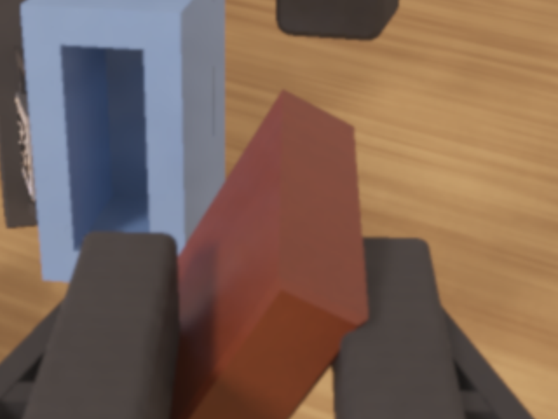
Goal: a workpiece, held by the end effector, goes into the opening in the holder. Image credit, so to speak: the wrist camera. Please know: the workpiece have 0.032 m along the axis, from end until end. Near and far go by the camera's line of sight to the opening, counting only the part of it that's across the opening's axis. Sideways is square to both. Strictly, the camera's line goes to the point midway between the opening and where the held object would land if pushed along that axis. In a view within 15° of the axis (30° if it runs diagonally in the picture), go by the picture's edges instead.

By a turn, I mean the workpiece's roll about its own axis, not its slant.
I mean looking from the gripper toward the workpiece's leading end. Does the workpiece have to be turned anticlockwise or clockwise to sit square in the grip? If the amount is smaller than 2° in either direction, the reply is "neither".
Anticlockwise

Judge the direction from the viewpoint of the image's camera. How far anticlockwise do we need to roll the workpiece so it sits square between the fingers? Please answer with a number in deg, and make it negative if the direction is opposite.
29

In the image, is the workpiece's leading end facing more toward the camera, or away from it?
Away
